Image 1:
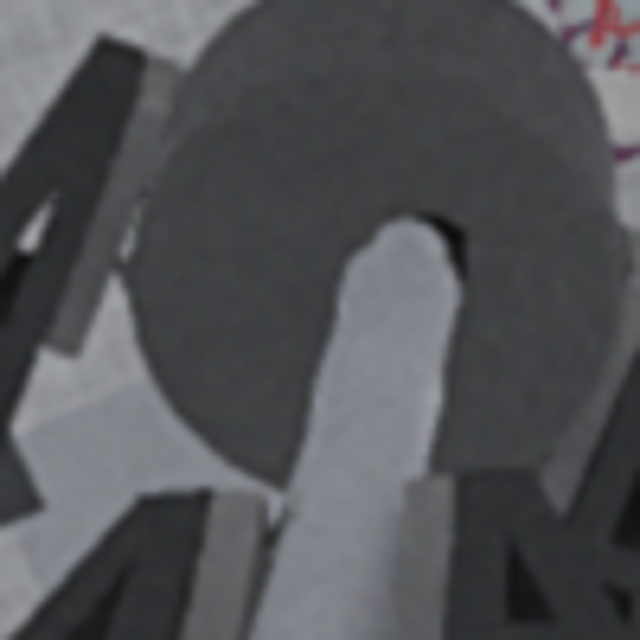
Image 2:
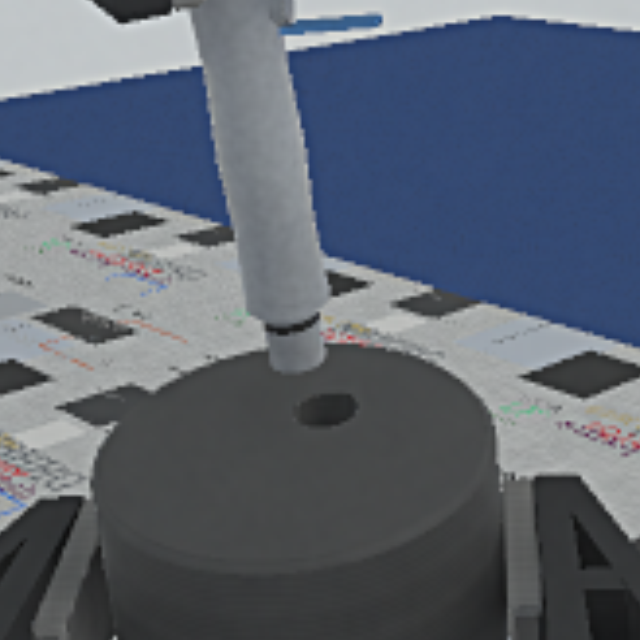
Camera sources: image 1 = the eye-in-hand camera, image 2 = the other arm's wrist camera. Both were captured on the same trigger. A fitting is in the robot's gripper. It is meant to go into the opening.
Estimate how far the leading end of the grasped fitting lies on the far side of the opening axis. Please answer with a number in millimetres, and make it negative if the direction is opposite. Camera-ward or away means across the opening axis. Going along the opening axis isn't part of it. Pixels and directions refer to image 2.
1.4
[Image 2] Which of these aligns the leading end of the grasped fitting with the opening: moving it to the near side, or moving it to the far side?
near side
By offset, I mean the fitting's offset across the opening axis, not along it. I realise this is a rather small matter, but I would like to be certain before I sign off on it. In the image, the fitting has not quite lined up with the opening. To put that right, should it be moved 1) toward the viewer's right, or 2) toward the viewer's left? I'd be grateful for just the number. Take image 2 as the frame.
1
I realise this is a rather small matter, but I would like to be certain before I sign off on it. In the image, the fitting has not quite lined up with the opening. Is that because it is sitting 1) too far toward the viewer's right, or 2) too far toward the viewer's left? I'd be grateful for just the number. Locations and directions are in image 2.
2
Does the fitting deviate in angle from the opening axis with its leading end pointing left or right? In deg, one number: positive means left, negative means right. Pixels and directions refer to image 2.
-3
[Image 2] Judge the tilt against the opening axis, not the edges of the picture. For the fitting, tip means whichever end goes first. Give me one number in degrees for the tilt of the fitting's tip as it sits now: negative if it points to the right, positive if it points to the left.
-3°
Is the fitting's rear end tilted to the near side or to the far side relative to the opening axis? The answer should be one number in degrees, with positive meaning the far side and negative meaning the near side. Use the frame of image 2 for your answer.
1
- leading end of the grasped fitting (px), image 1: [408, 253]
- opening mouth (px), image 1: [431, 252]
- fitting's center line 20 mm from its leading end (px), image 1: [369, 433]
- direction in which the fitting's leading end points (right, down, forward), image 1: [0.09, -0.25, 0.97]
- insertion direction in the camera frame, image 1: [0.04, -0.28, 0.96]
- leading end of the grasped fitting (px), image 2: [298, 359]
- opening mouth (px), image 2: [325, 409]
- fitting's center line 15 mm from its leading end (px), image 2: [263, 166]
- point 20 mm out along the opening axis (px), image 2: [296, 151]
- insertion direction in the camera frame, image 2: [0.08, 0.93, 0.35]
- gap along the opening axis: 3.5 mm
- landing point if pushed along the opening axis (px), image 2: [303, 401]
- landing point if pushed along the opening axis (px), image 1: [410, 225]
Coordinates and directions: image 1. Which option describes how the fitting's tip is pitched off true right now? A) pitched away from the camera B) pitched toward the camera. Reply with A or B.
A
